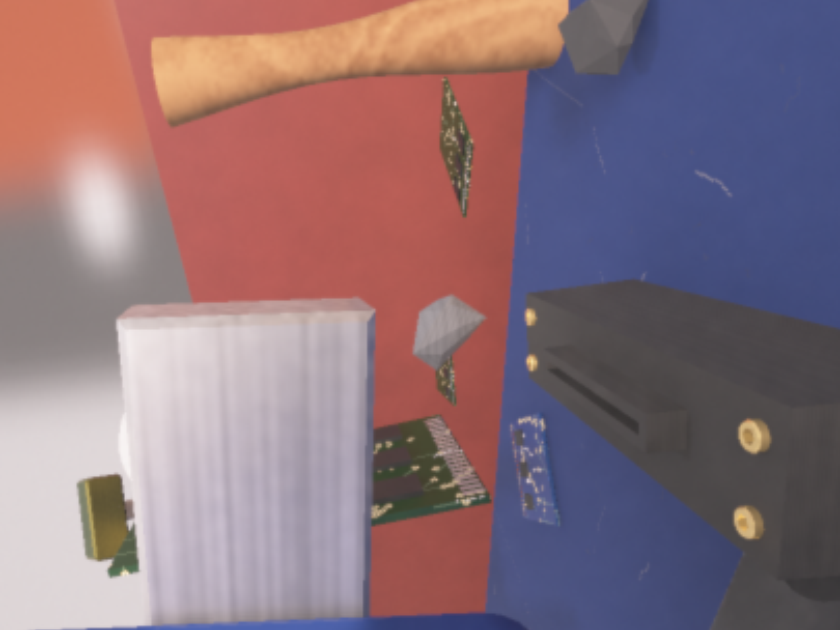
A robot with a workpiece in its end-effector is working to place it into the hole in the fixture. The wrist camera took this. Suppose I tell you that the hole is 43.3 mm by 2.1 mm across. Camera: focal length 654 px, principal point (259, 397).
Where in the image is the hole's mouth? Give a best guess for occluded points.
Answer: (585, 391)
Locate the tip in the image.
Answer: (462, 451)
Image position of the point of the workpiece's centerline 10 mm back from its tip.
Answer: (410, 462)
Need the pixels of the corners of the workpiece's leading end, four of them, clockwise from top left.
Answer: (440, 414), (489, 493), (491, 502), (442, 420)
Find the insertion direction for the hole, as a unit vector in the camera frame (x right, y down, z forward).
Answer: [0.99, -0.12, -0.12]
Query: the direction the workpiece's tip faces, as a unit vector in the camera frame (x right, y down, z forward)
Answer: [0.96, -0.22, -0.14]
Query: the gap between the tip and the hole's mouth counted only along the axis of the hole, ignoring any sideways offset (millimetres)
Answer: 24.4
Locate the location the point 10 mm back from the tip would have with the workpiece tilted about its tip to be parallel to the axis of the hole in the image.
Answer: (409, 456)
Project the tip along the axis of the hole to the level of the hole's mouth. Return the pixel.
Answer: (593, 437)
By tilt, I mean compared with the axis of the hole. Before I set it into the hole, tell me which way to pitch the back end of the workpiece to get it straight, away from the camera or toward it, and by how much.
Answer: Toward the camera by 2°
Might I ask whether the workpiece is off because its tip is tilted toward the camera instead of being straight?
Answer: Yes
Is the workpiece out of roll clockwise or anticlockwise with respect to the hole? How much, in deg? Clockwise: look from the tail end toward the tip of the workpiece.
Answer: 0 deg
